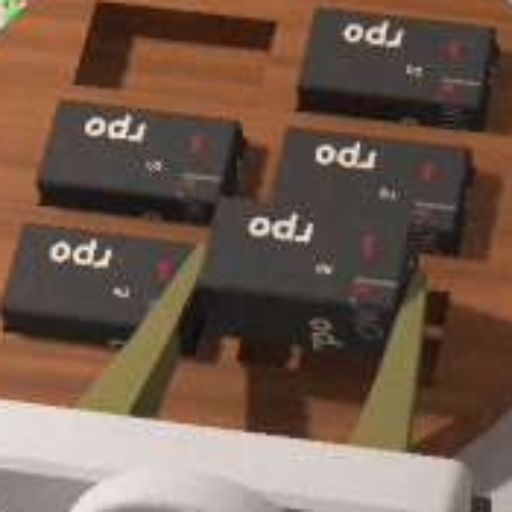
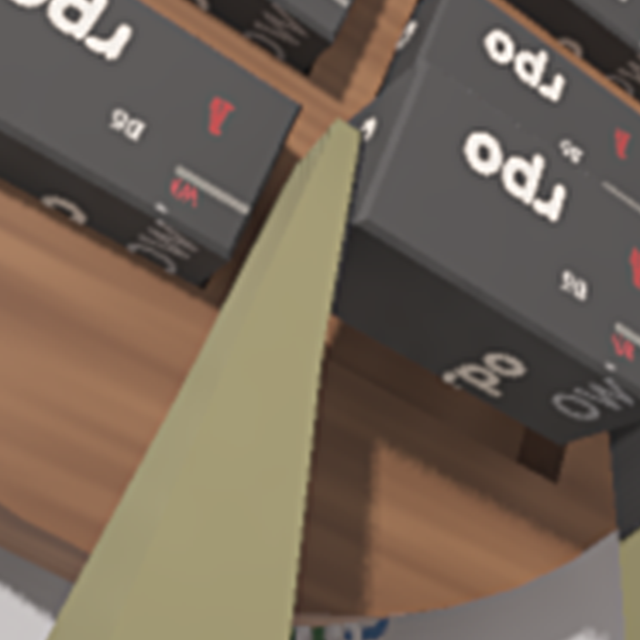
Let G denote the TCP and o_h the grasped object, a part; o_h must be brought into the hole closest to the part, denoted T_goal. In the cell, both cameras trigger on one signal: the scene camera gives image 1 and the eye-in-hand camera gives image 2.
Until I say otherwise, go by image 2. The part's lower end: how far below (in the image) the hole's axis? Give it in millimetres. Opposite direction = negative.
-5.7

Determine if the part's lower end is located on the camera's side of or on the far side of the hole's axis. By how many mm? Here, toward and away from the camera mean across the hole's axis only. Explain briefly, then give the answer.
Image 2: leading end at [449, 290], hole at [451, 329]
Image 1: leading end at [314, 304], hole at [343, 326]
Let g be the gap along the axis, d the offset away from image 2's camera, and s the offset downward in image 2
s ≈ -5.7 mm
In image 2 it looks 2.3 mm out along the axis: 0.6 g + 0.8 d + 0.02 s = 2.3
In image 1 it looks -6.7 mm across the axis (right is positive): 0.84 d + 0.55 s = -6.7
Solving: g = 9.7 mm, d = -4.2 mm
So: camera's side, 4.2 mm

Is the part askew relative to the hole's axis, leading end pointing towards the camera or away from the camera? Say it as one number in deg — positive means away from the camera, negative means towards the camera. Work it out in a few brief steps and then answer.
If it were straight, the part would be seen about 38° from end-on
It's seen about 38° from end-on
Its back end leans 38 - 38 = 0°
So: 0

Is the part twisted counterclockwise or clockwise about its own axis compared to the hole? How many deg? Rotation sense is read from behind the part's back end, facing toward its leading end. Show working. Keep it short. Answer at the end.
Across its leading end, its midline runs from [310, 205] to [572, 365]
Matched to the hole, that would run from [310, 205] to [572, 365]
So it's rolled about 0°
So: 0°
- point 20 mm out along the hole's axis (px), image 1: [337, 286]
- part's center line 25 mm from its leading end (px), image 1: [305, 251]
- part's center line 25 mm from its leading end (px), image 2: [547, 236]
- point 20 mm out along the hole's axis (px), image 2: [524, 293]
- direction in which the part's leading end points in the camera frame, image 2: [-0.60, 0.34, 0.72]
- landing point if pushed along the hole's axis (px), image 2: [416, 307]
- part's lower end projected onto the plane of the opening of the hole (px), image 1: [318, 323]
